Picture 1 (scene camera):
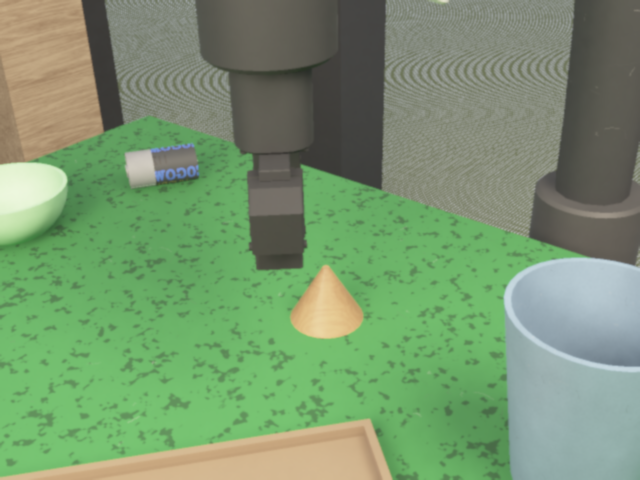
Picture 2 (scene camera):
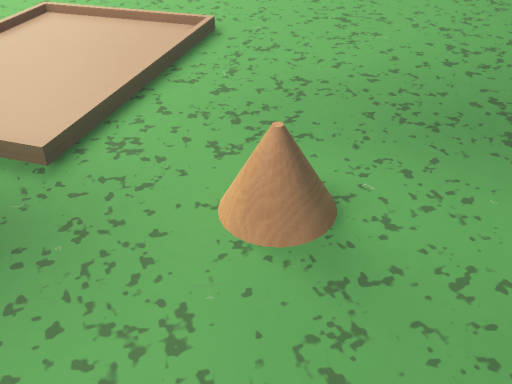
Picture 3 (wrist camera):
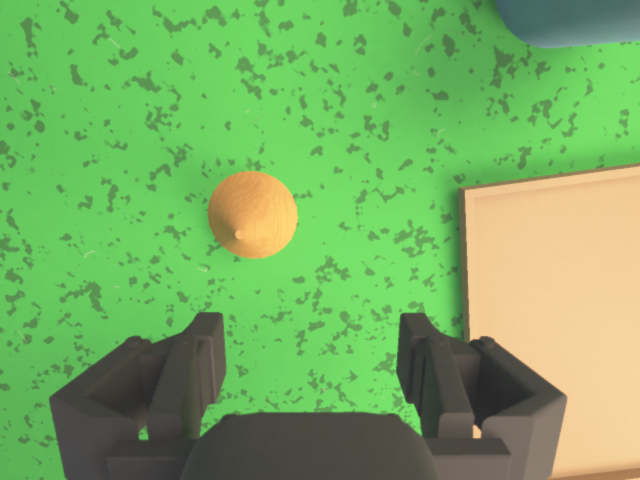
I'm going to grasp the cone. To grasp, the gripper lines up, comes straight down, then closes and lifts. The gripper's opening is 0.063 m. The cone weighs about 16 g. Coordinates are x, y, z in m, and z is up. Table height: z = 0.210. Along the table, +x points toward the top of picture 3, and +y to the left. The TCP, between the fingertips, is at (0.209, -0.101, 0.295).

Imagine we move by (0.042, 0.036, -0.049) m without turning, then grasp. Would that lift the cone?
No.

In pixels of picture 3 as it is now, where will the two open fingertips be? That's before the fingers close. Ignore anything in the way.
(162, 204) and (302, 205)

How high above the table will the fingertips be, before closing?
0.036 m

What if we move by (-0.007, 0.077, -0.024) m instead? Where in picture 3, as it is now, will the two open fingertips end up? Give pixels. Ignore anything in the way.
(54, 330) and (204, 330)

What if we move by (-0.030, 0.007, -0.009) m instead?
(216, 398) and (371, 398)

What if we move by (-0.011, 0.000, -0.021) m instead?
(237, 341) and (386, 341)

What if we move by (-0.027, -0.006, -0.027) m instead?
(255, 364) and (395, 364)
